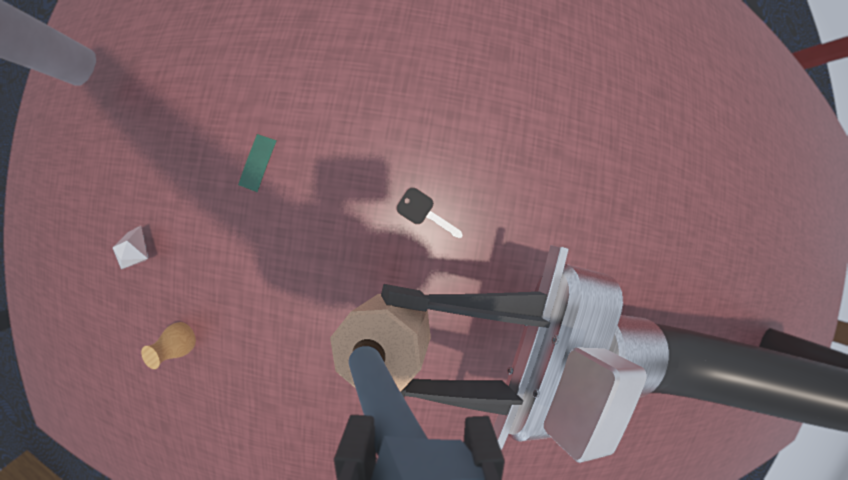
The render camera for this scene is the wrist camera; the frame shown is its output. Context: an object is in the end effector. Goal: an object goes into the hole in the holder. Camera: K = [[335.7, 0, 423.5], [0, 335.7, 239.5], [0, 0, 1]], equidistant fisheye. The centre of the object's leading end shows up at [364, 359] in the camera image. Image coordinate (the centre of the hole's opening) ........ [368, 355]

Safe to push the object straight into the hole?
Not yet. Tilt the object's back end 24.5 degrees left and 3.1 degrees toward the top of the picture, pivoting on its tip. Shift the object 2 mm right and 1 mm toward the top of the picture. Then slide it straight in.
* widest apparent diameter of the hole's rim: 35 px
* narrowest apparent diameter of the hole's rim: 31 px
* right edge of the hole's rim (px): [385, 356]
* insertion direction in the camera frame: [0.10, 0.00, 0.99]
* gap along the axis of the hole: 2 mm
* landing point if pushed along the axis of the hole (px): [365, 358]
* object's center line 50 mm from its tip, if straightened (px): [320, 412]
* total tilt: 24.7 degrees
